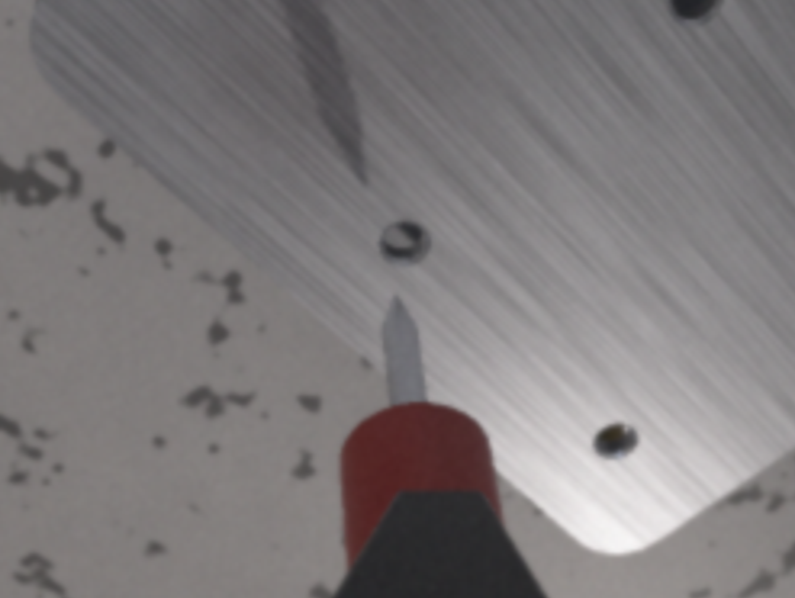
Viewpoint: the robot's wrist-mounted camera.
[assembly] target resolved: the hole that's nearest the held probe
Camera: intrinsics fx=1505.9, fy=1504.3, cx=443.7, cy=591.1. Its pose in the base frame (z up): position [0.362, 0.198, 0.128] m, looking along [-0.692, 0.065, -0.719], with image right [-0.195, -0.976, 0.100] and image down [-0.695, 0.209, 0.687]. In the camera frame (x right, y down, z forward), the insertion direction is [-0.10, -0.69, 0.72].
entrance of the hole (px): (404, 243)
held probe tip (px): (395, 296)
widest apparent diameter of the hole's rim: 42 px
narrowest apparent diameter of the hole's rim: 37 px
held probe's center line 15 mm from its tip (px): (409, 414)
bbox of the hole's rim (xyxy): [384, 225, 425, 262]
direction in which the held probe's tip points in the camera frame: [-0.10, -0.73, 0.67]
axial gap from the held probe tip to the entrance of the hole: 5 mm
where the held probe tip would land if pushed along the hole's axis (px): (390, 263)
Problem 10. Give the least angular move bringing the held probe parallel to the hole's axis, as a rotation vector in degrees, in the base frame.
[1, 4, 0]
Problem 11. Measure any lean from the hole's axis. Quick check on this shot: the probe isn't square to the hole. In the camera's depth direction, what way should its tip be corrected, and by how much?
Away from the camera, 4°
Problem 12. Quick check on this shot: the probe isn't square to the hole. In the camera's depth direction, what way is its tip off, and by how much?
Toward the camera, 4°
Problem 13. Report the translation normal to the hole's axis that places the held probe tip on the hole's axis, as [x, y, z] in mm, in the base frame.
[1.6, -1.6, 0.0]
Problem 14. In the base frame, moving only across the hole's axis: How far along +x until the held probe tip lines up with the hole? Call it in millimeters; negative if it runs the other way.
2
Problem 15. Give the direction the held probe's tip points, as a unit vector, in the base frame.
[0.06, -0.02, -1.00]
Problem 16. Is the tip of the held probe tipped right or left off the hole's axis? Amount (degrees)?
1 degree right
